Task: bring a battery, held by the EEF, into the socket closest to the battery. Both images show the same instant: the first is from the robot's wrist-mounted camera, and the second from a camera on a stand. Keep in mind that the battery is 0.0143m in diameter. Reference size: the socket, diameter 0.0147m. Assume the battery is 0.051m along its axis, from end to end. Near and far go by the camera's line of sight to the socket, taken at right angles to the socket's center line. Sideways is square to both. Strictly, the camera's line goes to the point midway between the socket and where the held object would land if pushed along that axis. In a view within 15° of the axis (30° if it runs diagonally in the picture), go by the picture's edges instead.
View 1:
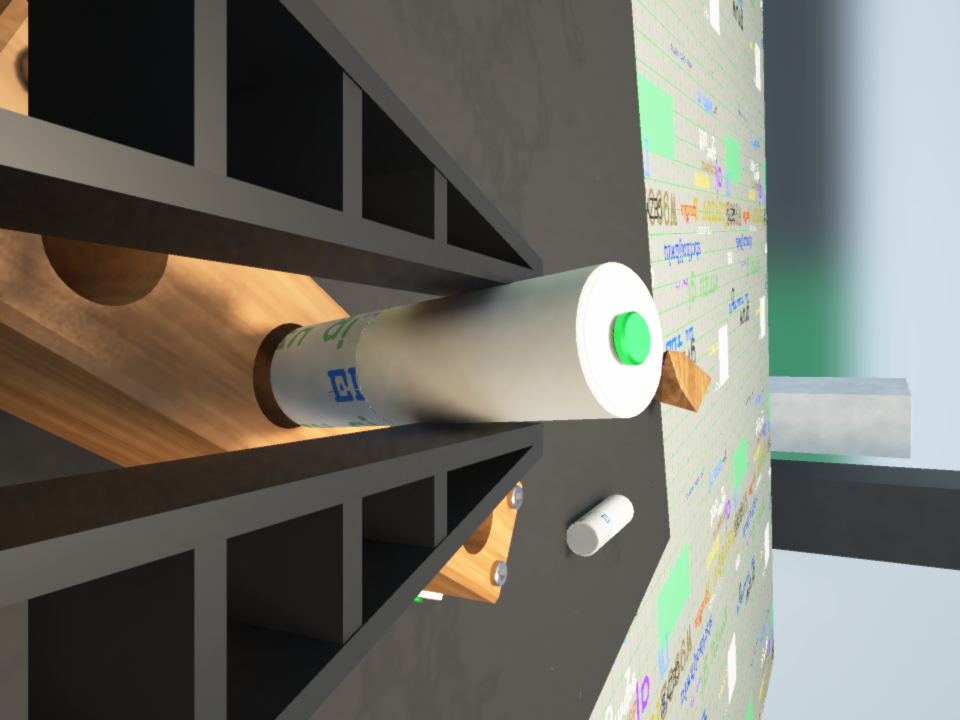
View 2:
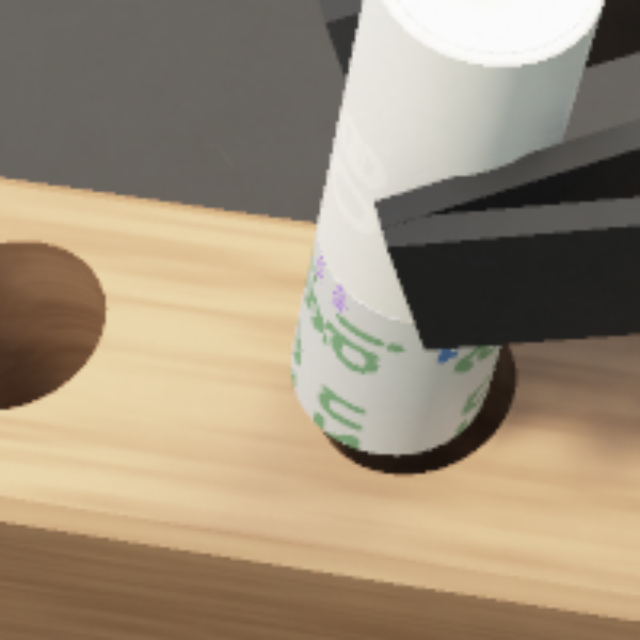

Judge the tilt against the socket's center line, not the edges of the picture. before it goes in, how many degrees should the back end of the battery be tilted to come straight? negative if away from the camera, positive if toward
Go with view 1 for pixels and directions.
-16°

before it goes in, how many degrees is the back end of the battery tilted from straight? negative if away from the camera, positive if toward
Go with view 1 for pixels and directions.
+16°

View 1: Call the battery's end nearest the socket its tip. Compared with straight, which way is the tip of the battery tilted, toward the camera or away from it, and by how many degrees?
Away from the camera, 16°

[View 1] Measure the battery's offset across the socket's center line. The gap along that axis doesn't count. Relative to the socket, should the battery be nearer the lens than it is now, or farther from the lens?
Nearer

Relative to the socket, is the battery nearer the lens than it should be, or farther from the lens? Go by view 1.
Farther

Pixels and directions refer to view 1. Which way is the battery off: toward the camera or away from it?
Away from the camera, 1.4 mm.

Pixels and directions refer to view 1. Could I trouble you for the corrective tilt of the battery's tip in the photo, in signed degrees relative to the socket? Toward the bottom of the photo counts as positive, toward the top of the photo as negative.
-4°

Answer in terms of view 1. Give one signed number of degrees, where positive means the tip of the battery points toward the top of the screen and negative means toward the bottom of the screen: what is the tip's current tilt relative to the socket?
-4
